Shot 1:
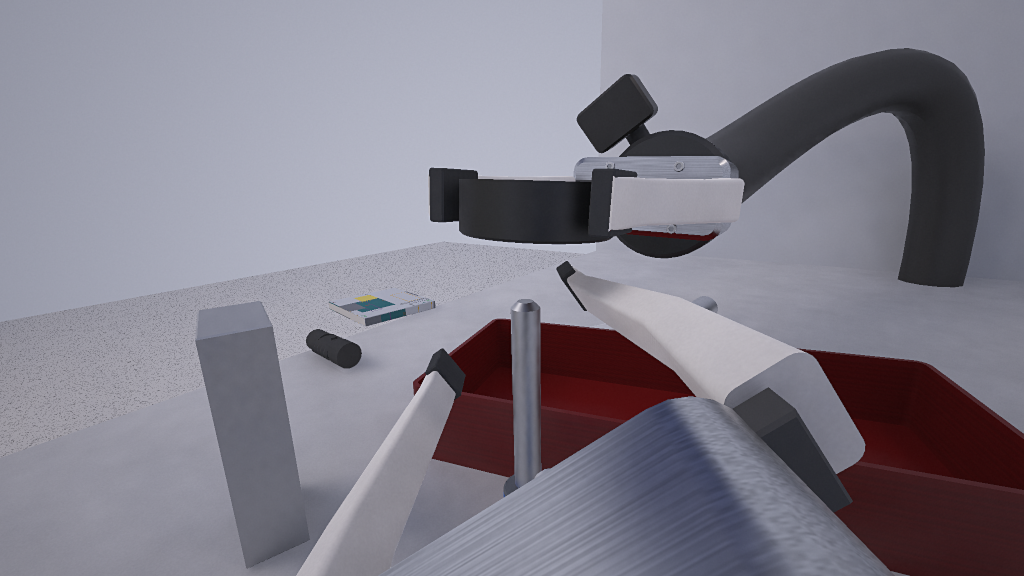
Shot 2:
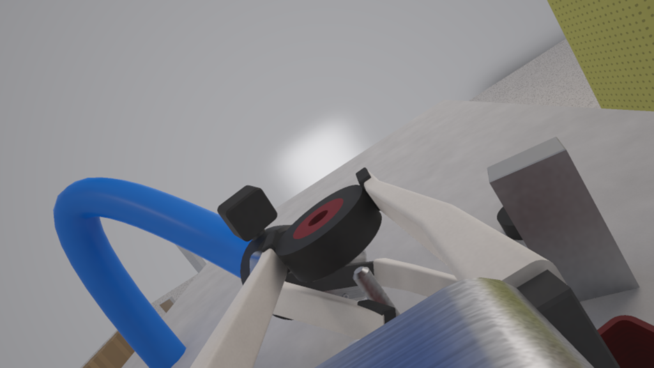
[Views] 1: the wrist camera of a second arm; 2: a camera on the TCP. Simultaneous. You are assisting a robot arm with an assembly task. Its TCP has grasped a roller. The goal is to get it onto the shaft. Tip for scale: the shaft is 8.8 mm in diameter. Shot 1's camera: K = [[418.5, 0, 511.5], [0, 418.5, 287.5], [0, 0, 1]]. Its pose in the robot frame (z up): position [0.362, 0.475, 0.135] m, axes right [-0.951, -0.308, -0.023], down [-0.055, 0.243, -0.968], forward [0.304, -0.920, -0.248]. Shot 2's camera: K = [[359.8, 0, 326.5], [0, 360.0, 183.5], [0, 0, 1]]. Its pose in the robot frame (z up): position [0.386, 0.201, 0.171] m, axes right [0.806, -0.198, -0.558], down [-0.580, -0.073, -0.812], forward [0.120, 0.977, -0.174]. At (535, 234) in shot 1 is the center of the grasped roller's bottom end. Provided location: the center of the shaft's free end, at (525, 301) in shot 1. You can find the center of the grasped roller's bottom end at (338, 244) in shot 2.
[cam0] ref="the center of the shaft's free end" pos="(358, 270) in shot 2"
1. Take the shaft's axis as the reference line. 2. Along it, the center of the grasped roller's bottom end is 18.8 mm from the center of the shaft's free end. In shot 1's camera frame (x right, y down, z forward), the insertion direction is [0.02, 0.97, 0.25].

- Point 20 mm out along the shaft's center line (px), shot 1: (524, 233)
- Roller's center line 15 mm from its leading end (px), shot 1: (537, 183)
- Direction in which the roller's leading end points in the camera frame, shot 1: [-0.03, 0.97, 0.24]
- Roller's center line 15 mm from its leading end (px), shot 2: (318, 218)
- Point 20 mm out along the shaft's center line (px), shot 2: (335, 236)
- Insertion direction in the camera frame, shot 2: [0.56, 0.81, 0.17]
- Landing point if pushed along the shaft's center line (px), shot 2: (361, 277)
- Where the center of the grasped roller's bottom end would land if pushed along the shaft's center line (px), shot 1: (536, 293)
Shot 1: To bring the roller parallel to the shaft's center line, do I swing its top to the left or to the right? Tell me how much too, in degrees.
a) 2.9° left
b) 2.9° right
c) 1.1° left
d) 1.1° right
a
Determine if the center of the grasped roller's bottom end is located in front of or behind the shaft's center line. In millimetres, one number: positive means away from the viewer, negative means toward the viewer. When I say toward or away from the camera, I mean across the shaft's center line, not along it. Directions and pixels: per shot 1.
7.9
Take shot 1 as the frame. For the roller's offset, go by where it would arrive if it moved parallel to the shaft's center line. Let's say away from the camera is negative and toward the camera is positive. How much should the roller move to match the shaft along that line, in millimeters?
+7.9 mm
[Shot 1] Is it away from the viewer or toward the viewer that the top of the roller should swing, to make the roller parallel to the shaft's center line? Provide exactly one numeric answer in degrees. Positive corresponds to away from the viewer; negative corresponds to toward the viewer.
-0.8
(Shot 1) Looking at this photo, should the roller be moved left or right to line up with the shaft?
It should be moved left.
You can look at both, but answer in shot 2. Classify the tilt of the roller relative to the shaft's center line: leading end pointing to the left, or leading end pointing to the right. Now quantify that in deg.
Right, 2.5°
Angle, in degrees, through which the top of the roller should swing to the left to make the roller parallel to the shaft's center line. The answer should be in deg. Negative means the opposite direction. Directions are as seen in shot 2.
-2.5
